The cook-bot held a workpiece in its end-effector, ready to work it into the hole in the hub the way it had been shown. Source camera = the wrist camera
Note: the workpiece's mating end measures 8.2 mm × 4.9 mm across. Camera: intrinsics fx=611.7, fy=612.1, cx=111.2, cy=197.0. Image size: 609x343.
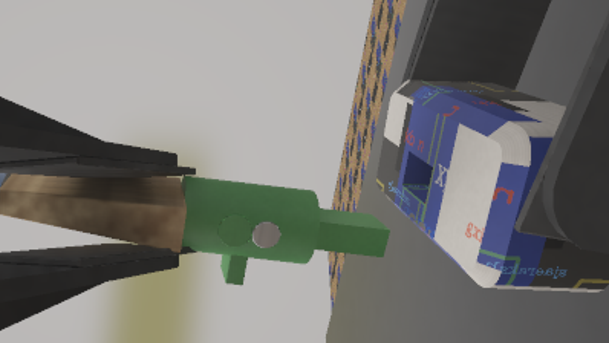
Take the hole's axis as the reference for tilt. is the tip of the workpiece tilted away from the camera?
yes
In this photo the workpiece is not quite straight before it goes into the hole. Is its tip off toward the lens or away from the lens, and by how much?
Away from the lens, 2°
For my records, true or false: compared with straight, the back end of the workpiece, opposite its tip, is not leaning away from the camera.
True
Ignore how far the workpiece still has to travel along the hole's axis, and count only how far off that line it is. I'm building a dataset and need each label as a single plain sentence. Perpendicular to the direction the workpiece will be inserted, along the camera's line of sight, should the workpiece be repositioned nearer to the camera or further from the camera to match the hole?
It should be repositioned nearer to the camera.
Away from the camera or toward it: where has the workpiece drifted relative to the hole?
Away from it
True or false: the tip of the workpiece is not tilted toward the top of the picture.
True
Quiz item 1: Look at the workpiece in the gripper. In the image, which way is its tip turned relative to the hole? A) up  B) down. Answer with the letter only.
B
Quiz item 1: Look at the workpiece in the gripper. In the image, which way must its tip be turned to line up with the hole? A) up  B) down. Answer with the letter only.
A
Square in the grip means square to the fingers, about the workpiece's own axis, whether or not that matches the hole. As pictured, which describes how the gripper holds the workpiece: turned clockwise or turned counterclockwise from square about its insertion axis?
It's held turned clockwise from square.
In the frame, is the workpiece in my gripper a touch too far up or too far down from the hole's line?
down
